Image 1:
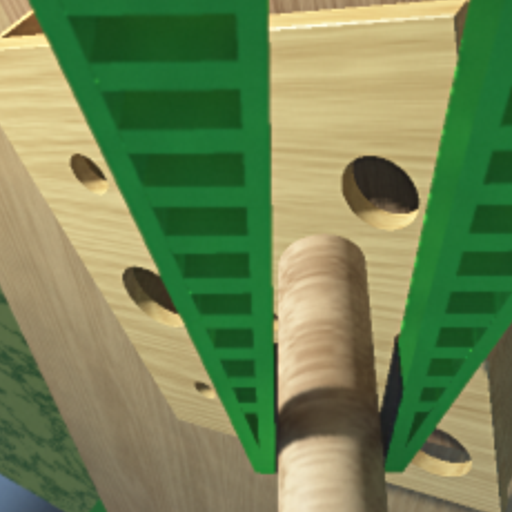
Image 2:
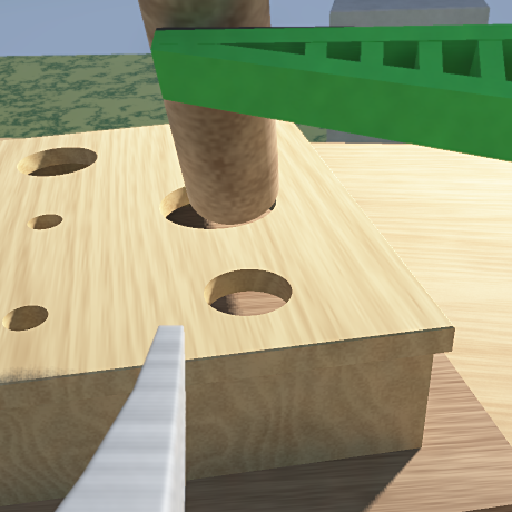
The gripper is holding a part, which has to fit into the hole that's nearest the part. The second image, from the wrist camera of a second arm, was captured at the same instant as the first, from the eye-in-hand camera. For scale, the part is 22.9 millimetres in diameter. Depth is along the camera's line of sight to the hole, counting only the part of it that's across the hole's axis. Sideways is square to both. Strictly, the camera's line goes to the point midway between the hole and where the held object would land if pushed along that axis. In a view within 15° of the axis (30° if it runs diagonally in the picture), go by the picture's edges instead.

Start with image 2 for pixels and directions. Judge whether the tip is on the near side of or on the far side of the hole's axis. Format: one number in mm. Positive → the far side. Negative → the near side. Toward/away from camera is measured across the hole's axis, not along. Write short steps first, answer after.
Image 2: tip at [233, 186], hole at [247, 291]
Image 1: tip at [321, 268], hole at [379, 194]
Let g be the gap along the axis, d the offset away from image 2's camera, and s the offset to the right in image 2
s ≈ -2.6 mm
In image 2 it looks 26.1 mm out along the axis: 0.85 g + 0.53 d = 26.1
In image 1 it looks -1.0 mm across the axis (right is positive): -0.85 d - 0.53 s = -1.0
Solving: g = 29.0 mm, d = 2.8 mm
Answer: 2.8

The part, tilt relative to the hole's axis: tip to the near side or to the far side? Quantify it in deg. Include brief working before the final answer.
If it were straight, the part would be seen about 67° from end-on
It's seen about 38° from end-on
Its rear end leans 67 - 38 = 29° to the near side, so its tip points to the far side
Answer: 29° to the far side

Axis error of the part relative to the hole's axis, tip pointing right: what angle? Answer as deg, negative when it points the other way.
4
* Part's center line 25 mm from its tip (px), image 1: [325, 342]
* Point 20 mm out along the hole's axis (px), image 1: [346, 240]
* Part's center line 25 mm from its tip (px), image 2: [222, 115]
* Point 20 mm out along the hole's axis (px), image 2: [244, 223]
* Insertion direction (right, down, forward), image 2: [0.06, 0.87, 0.49]
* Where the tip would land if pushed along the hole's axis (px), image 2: [237, 286]
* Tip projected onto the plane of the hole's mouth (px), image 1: [370, 200]

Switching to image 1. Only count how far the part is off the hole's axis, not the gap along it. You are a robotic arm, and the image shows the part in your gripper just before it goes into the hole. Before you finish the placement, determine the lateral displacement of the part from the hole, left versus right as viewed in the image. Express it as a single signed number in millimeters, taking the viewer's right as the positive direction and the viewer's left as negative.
-1.0 mm

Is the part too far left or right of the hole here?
left
